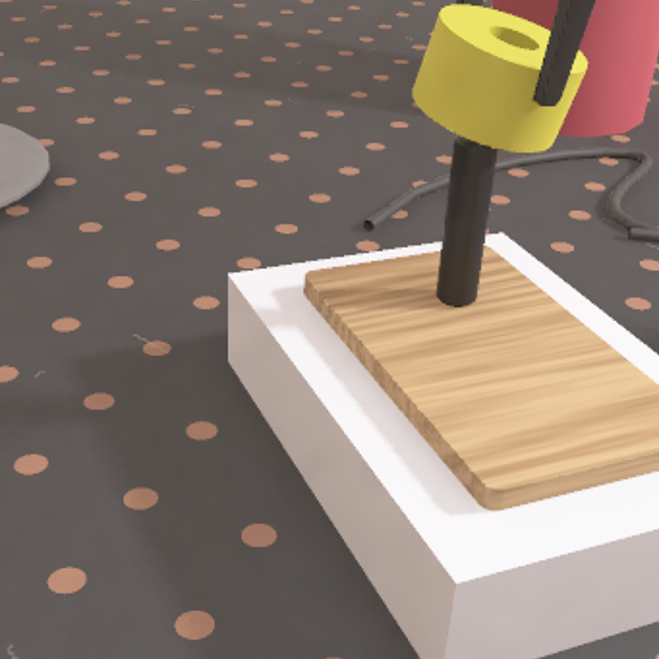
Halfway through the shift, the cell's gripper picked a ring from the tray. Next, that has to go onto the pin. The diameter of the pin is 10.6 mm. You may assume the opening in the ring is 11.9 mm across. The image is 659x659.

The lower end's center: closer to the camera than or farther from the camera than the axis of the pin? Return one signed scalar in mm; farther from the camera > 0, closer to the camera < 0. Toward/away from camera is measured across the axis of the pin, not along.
-3.8

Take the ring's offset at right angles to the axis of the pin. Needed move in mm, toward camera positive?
-3.8 mm

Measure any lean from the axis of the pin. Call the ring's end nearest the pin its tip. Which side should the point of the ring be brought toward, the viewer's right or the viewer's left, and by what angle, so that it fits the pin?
The viewer's right, 14°

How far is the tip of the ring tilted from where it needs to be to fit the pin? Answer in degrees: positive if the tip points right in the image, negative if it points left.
-14°
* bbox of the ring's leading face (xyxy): [411, 81, 552, 153]
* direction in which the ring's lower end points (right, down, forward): [-0.27, 0.75, 0.61]
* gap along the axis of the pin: 6.2 mm
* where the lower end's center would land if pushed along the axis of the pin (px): (479, 142)
